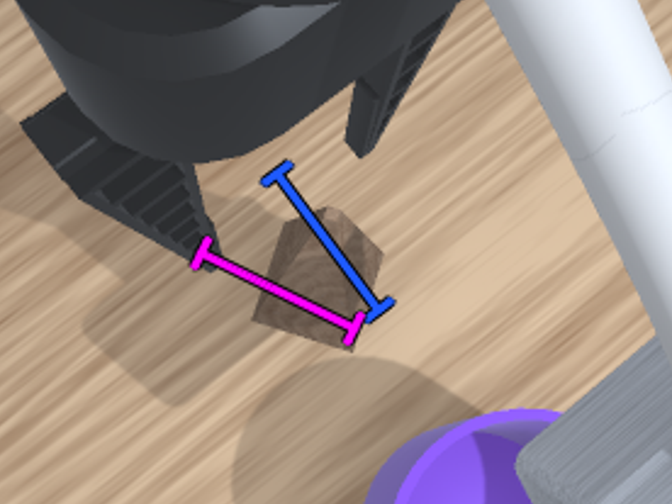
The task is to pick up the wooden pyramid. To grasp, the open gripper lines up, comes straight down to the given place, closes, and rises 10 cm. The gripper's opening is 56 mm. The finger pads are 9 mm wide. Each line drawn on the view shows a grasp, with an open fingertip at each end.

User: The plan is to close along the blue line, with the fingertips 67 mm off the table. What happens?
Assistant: It's held firmly, and lifts cleanly.
